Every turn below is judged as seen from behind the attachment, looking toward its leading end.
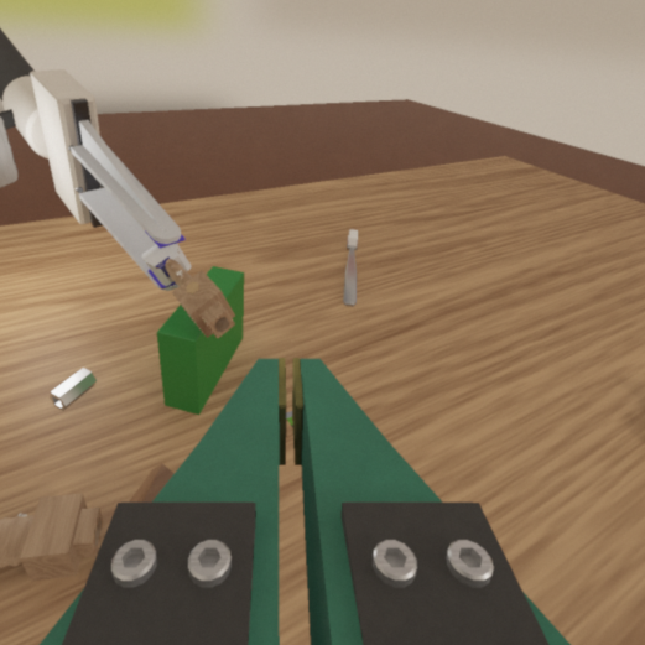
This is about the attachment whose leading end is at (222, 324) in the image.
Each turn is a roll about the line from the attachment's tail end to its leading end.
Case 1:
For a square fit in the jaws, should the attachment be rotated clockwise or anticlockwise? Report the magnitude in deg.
24.0° anticlockwise
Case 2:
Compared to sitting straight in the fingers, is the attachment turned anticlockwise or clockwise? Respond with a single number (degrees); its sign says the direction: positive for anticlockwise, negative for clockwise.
-24.0
